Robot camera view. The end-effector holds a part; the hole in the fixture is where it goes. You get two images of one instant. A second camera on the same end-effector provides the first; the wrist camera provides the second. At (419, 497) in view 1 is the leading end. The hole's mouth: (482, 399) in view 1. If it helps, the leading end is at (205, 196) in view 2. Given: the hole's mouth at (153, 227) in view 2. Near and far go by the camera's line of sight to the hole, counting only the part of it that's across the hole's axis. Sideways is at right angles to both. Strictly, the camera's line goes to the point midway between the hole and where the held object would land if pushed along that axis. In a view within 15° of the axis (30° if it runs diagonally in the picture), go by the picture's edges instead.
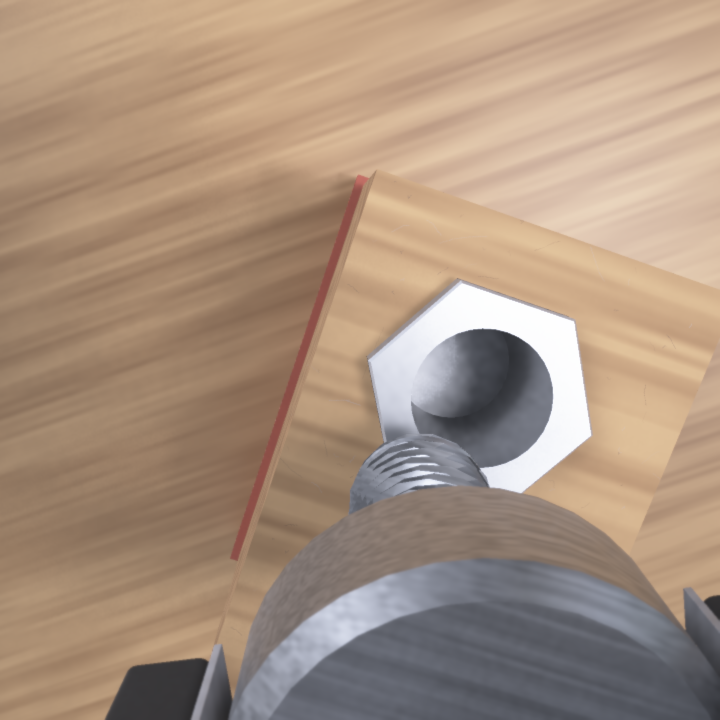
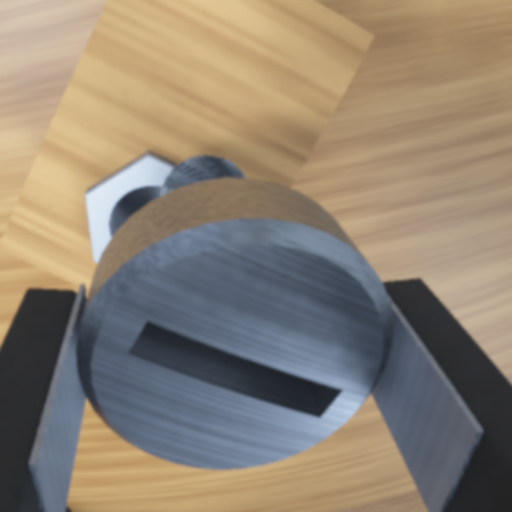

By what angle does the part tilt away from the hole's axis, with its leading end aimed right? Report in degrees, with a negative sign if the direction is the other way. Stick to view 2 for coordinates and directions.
-1.7
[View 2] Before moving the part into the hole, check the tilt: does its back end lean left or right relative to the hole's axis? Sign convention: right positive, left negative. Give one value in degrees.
1.7
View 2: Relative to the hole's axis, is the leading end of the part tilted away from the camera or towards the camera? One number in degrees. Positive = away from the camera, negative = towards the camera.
1.9
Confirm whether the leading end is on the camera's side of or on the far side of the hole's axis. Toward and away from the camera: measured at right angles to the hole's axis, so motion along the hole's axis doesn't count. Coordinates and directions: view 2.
Camera's side
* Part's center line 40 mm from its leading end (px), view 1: (452, 663)
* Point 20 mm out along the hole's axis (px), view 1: (511, 435)
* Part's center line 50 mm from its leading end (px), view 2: (232, 331)
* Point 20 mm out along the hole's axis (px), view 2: (148, 269)
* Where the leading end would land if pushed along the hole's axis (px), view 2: (203, 184)
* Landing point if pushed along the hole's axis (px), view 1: (413, 480)
